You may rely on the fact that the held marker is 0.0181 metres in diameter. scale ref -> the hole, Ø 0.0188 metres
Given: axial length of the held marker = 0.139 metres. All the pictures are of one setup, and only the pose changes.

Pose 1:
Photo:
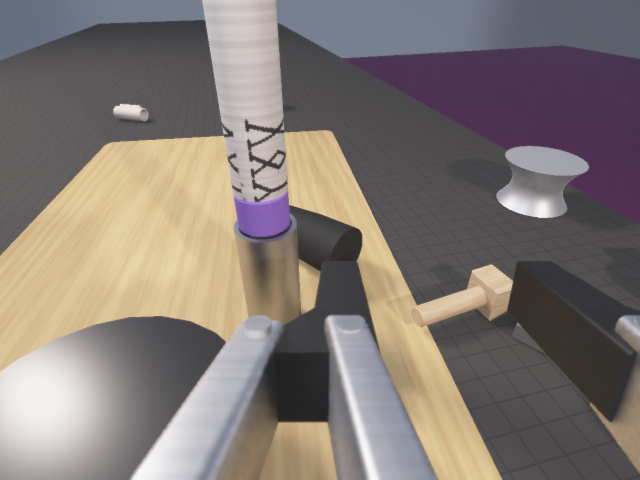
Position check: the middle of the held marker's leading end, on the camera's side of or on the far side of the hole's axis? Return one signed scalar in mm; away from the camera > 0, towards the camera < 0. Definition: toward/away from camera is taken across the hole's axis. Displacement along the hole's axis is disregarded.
-0.2
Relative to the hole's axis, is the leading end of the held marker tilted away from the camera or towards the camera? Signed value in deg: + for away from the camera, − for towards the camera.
0
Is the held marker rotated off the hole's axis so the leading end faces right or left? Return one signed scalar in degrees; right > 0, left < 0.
0
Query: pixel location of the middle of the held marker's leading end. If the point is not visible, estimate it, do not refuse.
(264, 224)

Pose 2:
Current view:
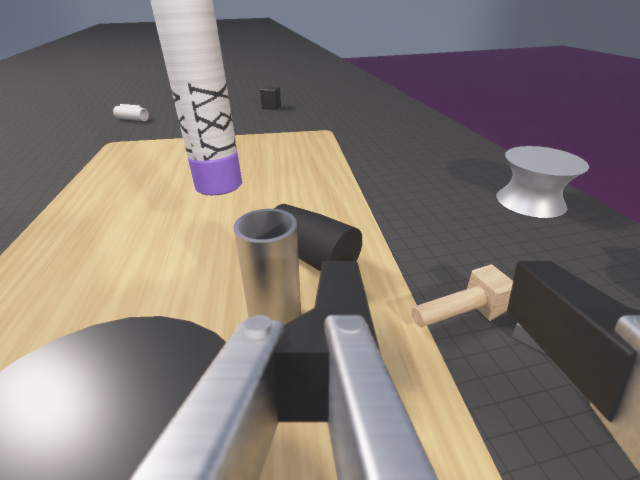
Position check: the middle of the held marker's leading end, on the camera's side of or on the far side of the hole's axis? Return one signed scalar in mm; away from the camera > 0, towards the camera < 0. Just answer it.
+24.1
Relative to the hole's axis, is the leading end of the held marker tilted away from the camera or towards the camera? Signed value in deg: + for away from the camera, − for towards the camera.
-4
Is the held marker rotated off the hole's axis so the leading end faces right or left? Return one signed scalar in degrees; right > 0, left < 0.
+1
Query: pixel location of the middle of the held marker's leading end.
(219, 187)

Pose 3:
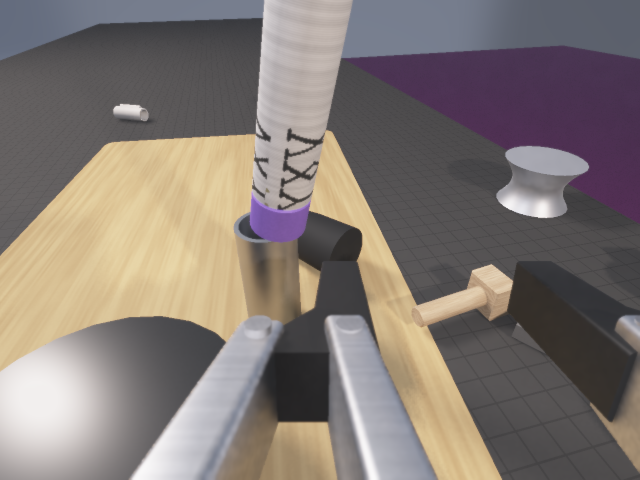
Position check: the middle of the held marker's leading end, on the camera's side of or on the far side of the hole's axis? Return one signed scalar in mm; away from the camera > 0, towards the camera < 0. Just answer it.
-8.6
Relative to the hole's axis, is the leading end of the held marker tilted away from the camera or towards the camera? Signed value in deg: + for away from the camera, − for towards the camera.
+11
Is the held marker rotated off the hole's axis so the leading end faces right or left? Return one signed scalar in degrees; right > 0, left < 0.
-9
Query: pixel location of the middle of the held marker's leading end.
(277, 224)

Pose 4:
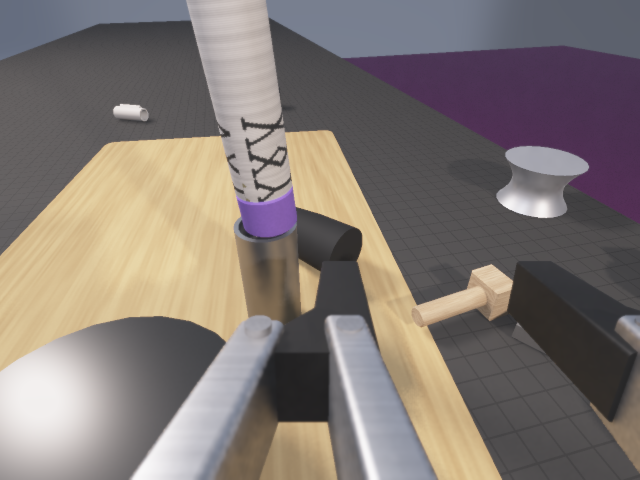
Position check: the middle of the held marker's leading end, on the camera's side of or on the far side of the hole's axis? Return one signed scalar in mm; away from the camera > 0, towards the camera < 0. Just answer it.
-4.4
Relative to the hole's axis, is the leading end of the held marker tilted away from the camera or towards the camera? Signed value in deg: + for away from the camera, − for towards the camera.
+2
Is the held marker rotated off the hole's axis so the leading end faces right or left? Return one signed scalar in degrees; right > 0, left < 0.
+5
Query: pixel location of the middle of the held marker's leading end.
(270, 223)

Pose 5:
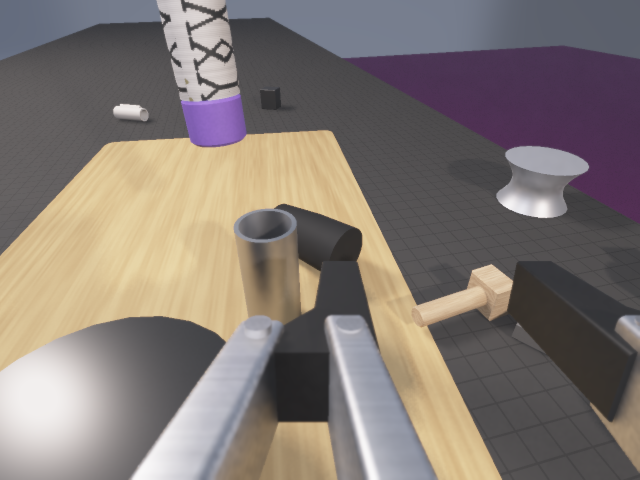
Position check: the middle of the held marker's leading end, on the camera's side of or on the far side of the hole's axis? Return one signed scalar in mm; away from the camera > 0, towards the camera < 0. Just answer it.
+11.1
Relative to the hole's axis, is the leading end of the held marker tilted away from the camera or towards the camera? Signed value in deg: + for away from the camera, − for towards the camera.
-4
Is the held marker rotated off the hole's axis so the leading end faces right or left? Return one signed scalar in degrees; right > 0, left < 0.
+2
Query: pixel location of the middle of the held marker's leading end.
(219, 139)

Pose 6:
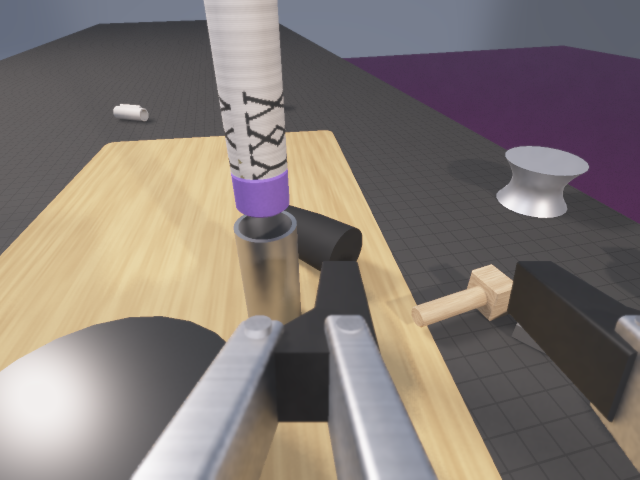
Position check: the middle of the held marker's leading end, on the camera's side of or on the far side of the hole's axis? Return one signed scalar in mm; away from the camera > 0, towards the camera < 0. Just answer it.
0.0
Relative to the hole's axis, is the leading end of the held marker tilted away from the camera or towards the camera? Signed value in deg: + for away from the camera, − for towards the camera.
0
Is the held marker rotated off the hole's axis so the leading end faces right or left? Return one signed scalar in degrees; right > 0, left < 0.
0
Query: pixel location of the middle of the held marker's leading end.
(263, 205)

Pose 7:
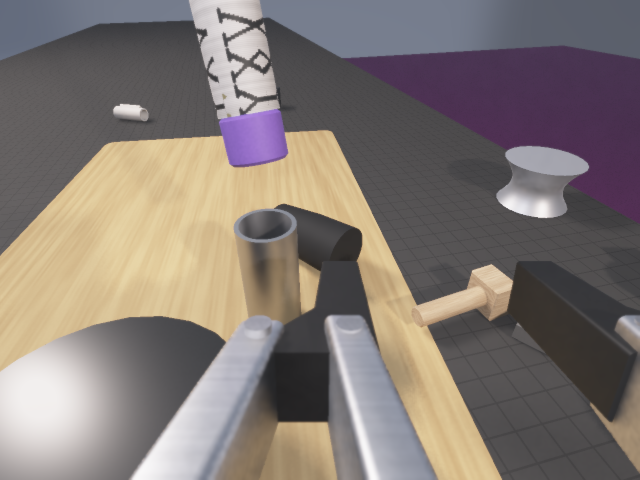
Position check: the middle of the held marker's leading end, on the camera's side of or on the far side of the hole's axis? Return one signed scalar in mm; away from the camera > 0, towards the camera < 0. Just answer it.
-4.2
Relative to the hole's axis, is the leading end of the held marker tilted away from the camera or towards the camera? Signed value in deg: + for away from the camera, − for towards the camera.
-15
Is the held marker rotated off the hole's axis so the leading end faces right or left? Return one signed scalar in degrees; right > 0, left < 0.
+6
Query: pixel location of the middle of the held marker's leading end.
(259, 161)

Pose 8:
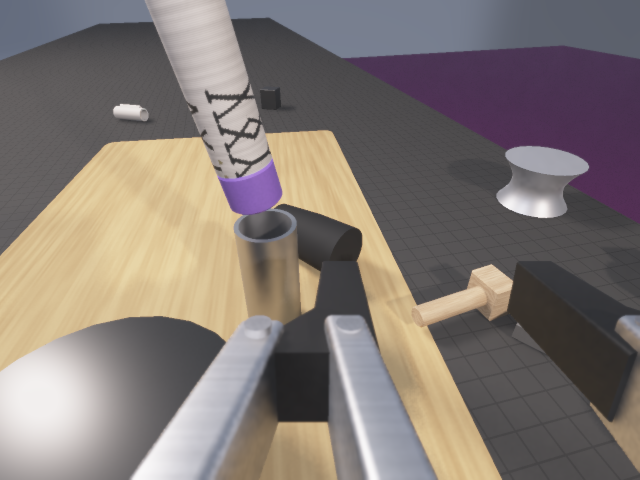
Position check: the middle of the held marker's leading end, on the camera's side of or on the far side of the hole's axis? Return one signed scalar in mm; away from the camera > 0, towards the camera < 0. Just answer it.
-0.5
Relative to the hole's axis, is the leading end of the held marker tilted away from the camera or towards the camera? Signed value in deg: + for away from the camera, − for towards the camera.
+1
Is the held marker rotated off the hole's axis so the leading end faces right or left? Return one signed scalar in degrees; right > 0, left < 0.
+11
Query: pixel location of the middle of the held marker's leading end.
(257, 201)
